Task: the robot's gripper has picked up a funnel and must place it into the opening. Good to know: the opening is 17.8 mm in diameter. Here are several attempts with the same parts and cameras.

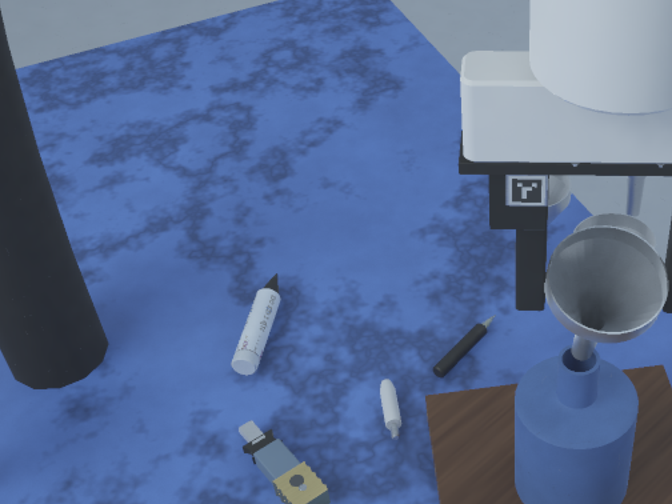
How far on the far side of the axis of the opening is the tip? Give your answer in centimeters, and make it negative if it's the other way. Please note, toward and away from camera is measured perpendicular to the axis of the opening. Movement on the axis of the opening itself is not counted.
+0.42

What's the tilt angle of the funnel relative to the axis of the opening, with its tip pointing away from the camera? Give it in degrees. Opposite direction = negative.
+17.9
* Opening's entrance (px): x=579, y=359

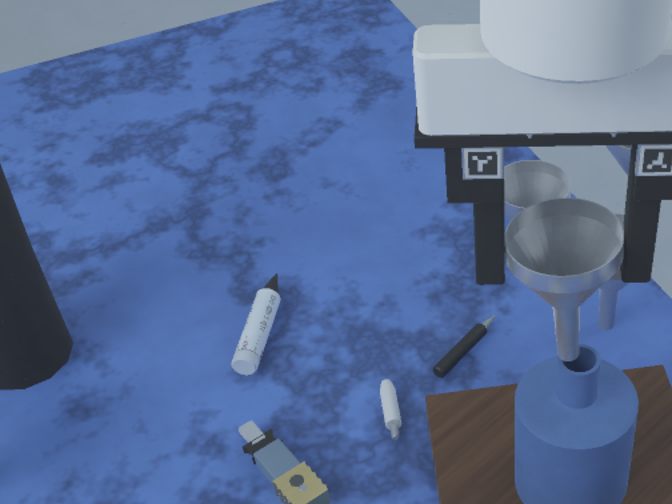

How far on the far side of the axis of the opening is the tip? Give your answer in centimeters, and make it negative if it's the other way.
-0.09
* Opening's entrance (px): x=579, y=359

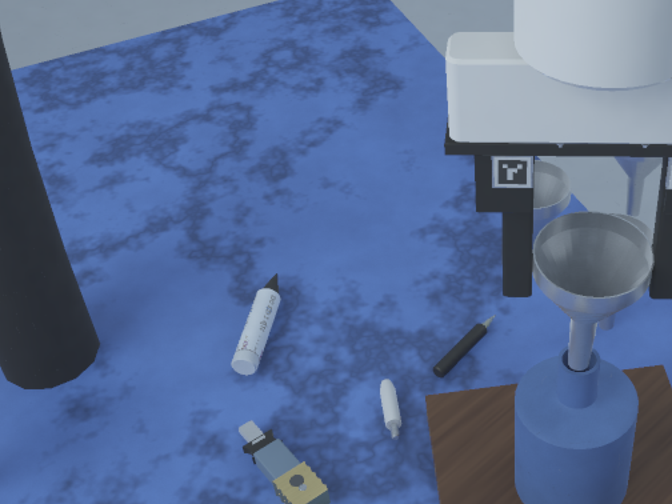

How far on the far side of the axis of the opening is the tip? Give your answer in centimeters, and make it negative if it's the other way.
-0.44

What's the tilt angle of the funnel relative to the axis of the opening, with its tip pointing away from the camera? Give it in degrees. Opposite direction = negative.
+3.7
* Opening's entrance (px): x=579, y=359

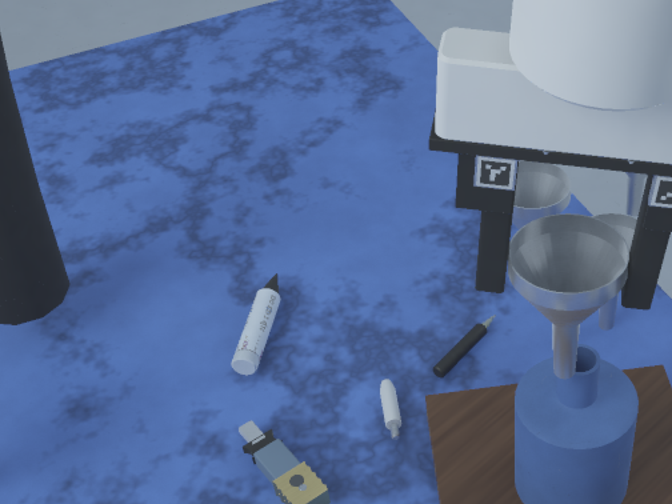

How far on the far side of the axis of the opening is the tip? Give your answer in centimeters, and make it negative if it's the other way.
-1.17

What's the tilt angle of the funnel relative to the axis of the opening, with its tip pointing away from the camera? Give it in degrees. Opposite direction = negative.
-0.7
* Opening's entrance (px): x=579, y=359

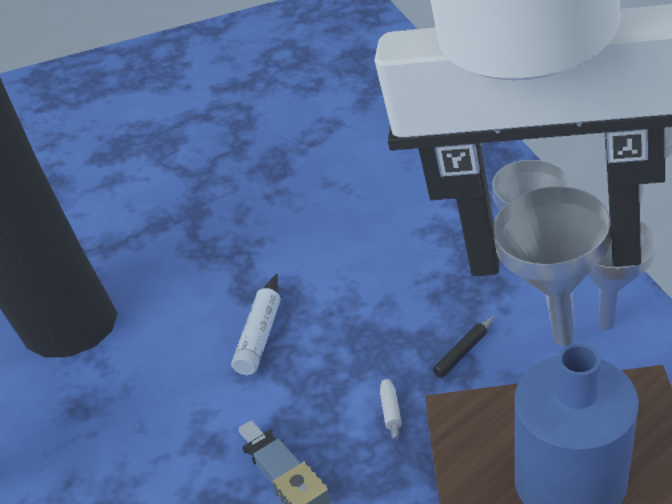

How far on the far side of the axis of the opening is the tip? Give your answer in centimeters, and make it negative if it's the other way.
+1.22

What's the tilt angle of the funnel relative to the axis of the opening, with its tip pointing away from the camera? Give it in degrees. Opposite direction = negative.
+1.6
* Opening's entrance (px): x=579, y=359

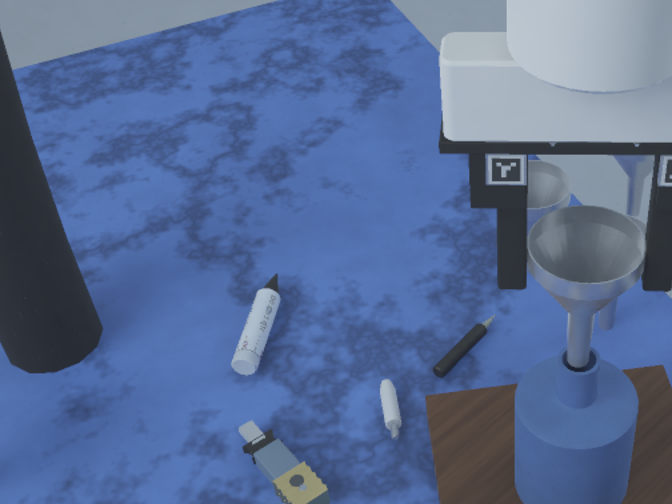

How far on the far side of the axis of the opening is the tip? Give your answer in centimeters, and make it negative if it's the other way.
-0.04

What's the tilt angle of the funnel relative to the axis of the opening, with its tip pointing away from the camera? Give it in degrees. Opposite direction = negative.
0.0
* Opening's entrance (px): x=579, y=359

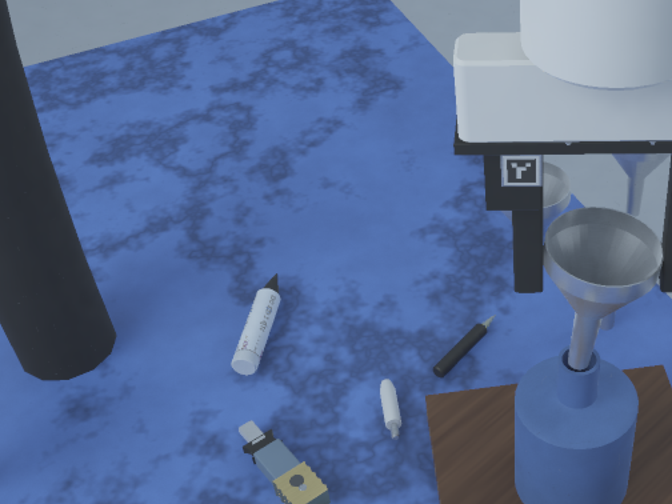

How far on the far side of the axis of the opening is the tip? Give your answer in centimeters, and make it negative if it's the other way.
-0.32
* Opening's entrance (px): x=579, y=359

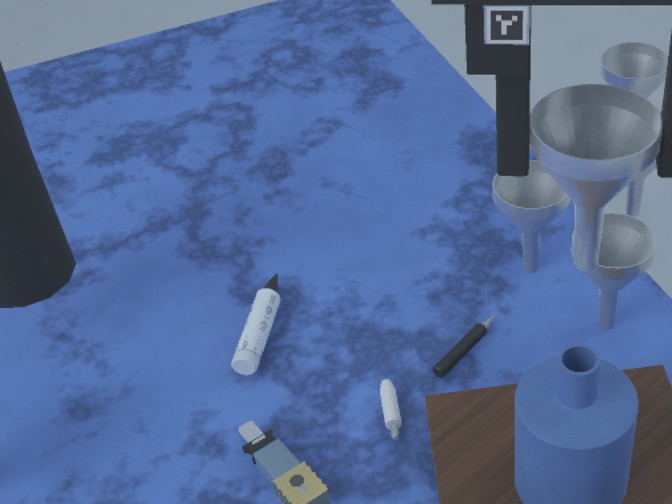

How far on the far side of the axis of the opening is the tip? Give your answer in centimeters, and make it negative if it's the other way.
0.00

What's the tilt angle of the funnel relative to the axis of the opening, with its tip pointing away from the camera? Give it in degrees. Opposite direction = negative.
0.0
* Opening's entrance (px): x=579, y=359
